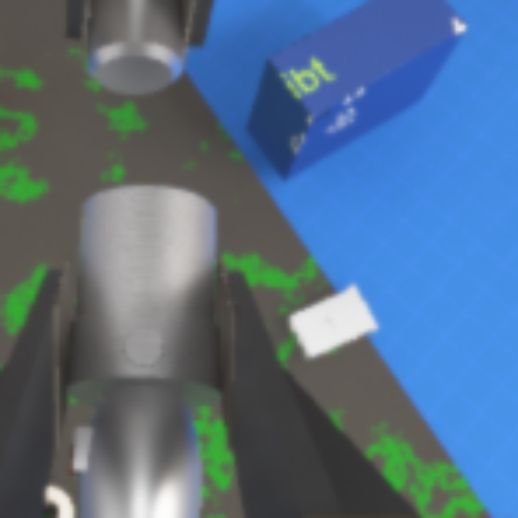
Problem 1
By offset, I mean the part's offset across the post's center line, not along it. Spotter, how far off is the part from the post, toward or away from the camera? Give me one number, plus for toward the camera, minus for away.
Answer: -23 mm

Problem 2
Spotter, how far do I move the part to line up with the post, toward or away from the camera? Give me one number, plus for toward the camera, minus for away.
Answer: +23 mm

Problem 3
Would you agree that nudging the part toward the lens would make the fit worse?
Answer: No

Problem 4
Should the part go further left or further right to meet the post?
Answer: left

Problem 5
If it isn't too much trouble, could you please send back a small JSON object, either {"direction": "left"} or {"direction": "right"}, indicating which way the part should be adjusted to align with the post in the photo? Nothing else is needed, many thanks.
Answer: {"direction": "left"}

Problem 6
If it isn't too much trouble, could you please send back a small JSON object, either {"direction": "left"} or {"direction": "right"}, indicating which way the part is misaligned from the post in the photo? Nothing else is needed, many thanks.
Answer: {"direction": "right"}
